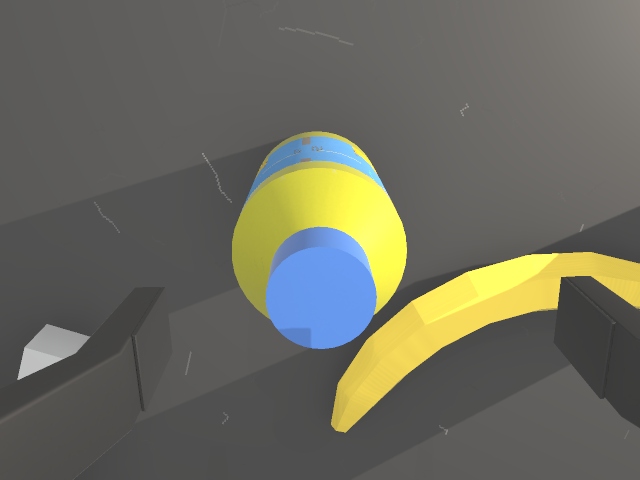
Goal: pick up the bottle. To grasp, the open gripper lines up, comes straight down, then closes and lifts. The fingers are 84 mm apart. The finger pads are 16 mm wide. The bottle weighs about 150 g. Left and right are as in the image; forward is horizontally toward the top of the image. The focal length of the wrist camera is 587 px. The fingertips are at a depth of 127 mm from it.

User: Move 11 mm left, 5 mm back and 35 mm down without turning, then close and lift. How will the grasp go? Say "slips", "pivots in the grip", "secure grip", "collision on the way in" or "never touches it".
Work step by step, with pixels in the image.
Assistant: Open fingertips: (161, 278) and (465, 271)
Their height above the table: 97 mm
Way in: clear.
The fingers overlap it by 15 mm from their tips.
Width at the pads: 27 mm
Once gripped, the pads press on it head-on.
Weight: about 150 g
Center of mass: (318, 225), 1 mm horizontally from the middle of where it's gripped
The pads can hold that.
Answer: secure grip

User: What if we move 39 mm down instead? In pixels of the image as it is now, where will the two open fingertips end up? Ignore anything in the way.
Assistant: (201, 258) and (501, 250)

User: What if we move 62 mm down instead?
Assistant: (213, 234) and (479, 227)

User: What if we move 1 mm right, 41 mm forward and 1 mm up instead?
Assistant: (154, 127) and (587, 117)
